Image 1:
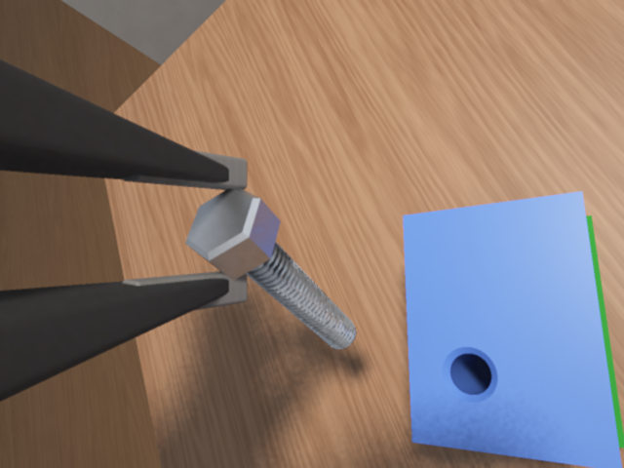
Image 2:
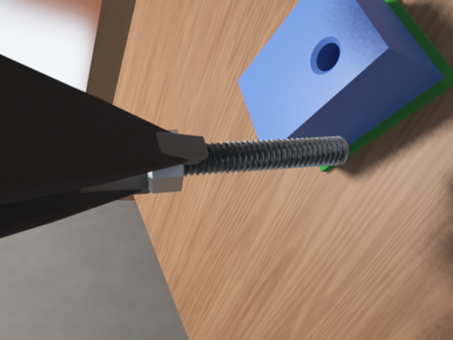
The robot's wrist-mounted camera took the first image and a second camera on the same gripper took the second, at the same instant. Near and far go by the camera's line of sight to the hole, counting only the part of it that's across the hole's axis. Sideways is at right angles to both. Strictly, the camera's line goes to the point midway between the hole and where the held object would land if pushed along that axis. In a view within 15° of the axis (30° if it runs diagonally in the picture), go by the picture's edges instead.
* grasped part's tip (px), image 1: (341, 334)
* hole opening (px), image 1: (469, 374)
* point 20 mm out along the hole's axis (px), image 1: (453, 379)
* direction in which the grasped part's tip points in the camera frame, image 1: [0.43, 0.54, 0.73]
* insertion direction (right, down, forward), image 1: [0.52, 0.20, 0.83]
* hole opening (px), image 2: (324, 55)
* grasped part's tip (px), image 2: (340, 150)
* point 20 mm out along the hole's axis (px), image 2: (293, 42)
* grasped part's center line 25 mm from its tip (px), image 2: (283, 154)
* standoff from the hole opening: 3.0 mm
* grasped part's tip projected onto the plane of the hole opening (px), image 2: (344, 151)
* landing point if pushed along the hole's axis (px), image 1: (345, 334)

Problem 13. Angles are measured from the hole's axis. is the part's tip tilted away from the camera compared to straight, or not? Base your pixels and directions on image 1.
yes

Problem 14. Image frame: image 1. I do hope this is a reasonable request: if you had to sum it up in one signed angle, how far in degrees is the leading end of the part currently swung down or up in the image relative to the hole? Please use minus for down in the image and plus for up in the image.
-19.8°

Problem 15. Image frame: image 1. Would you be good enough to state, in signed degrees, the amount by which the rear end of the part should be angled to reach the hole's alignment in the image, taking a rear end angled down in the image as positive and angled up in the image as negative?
+19.8°

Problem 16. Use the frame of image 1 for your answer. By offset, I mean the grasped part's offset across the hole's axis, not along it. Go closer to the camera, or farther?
Closer.

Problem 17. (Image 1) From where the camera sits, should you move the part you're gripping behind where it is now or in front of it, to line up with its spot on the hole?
In front

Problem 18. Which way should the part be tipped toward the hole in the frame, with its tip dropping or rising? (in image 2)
dropping

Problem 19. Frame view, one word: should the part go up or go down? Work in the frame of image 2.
up
